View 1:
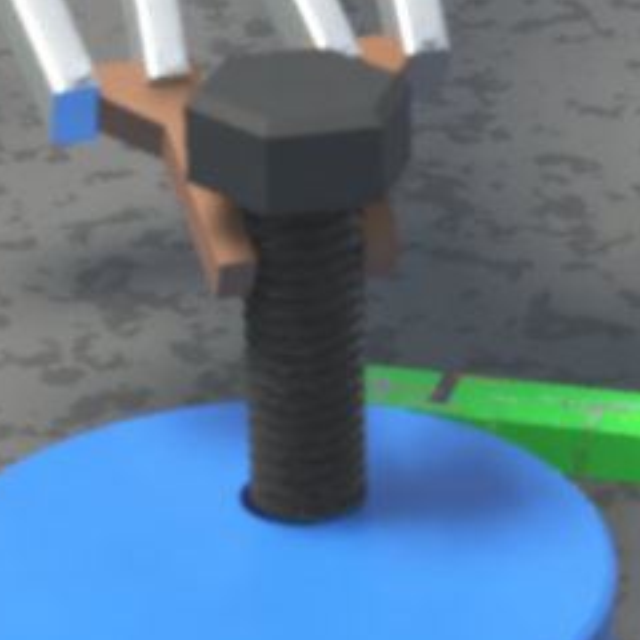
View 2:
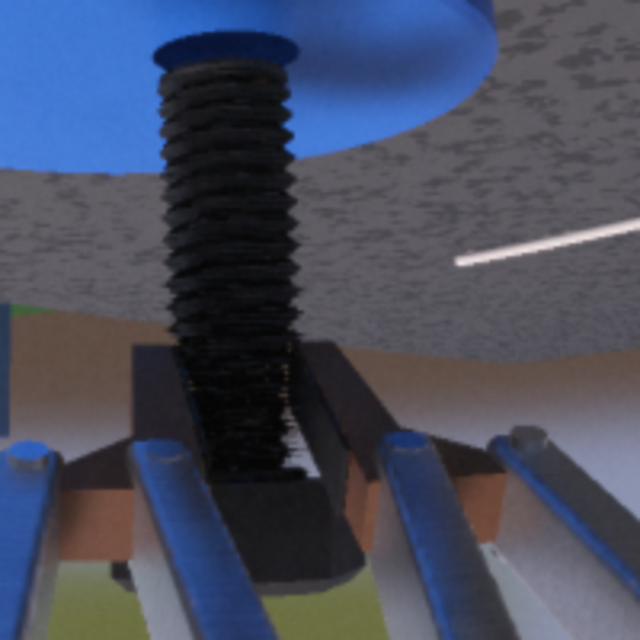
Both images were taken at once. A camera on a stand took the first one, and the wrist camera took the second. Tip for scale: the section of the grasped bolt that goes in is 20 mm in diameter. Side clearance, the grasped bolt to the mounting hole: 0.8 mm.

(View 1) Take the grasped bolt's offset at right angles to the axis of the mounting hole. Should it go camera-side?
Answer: No.
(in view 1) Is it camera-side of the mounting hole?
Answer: Yes.
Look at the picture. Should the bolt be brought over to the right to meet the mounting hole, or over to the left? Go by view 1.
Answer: left
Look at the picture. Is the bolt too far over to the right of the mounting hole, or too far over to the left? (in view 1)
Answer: right
